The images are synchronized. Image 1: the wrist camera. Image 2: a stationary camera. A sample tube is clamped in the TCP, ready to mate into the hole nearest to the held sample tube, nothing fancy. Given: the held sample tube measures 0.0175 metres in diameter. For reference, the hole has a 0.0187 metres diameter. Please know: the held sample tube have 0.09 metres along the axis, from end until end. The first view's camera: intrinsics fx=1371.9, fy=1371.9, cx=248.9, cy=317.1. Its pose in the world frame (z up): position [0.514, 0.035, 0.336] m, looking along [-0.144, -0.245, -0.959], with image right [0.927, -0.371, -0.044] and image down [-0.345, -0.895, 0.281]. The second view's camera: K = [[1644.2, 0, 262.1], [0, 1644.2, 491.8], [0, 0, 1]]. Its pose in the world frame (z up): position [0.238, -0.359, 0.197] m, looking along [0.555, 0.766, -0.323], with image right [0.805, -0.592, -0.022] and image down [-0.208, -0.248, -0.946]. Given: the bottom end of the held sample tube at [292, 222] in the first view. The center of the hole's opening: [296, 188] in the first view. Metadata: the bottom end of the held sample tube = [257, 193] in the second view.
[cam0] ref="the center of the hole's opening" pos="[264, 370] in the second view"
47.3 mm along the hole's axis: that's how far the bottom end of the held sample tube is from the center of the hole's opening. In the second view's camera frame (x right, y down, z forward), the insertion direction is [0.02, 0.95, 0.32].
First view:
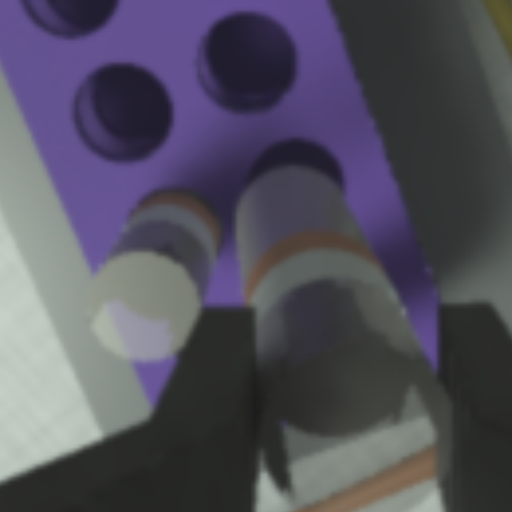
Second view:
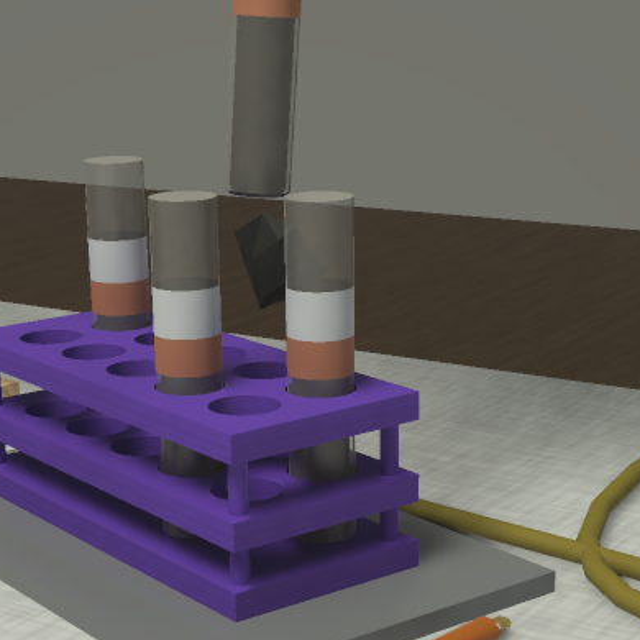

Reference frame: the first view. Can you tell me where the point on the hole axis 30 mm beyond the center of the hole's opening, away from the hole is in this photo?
[294, 222]

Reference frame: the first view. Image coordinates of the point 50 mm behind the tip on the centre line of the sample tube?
[320, 312]

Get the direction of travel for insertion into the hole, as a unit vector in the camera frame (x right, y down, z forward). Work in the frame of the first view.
[0.04, -0.28, 0.96]

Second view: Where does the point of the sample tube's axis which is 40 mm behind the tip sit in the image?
[265, 37]

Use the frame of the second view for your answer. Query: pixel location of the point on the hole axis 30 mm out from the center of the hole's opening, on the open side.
[262, 260]

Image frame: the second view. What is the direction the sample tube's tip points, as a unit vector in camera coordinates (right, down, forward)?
[-0.05, 0.95, 0.30]

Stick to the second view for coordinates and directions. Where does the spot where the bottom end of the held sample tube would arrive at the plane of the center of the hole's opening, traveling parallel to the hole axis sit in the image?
[261, 366]

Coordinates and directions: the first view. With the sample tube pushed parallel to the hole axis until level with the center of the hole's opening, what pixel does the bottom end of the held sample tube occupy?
[296, 167]

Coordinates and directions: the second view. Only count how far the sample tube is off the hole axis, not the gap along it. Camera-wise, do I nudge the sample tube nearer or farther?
nearer

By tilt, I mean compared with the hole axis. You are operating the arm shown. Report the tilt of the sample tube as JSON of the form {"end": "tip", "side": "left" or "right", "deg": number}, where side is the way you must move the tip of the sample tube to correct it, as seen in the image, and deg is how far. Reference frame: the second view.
{"end": "tip", "side": "right", "deg": 4}

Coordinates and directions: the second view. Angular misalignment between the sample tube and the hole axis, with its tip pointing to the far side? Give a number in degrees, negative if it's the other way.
-1

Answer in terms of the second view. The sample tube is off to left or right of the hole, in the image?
Left
